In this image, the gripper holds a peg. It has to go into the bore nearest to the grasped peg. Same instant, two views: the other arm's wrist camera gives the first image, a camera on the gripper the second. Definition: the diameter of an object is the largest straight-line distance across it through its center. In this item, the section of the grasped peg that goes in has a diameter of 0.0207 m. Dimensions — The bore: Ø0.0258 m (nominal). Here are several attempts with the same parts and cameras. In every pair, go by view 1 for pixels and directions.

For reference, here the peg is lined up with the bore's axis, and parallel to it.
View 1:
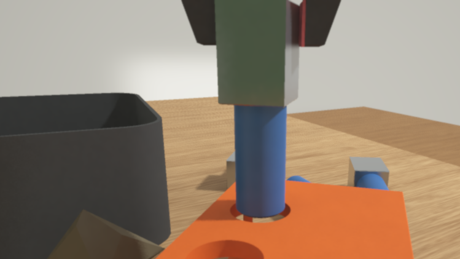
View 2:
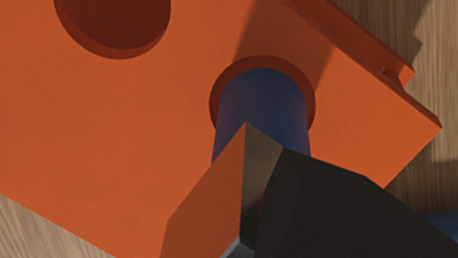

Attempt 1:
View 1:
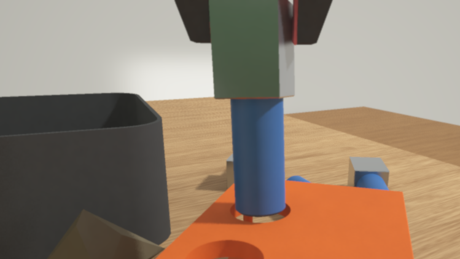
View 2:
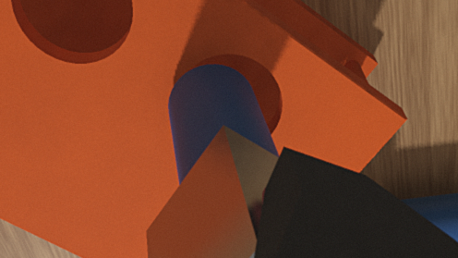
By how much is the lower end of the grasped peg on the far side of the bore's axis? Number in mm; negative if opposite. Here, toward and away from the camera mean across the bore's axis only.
-4.4
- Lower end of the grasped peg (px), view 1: (260, 209)
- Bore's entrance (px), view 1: (260, 209)
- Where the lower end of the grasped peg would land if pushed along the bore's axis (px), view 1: (260, 213)
